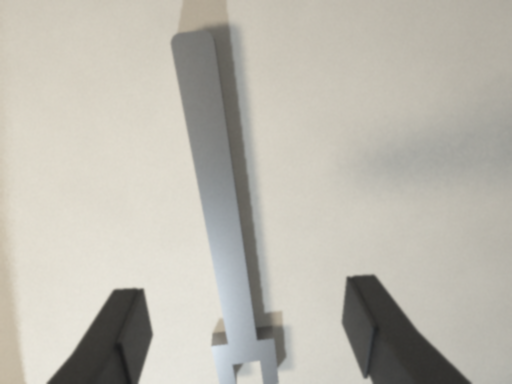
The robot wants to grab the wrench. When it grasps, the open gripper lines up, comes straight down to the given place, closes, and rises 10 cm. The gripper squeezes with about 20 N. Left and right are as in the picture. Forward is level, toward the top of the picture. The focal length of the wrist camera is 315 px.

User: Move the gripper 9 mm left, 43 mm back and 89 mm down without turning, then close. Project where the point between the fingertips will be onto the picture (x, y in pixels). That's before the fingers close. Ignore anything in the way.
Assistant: (229, 260)

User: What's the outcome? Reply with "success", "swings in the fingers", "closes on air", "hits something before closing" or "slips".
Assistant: success
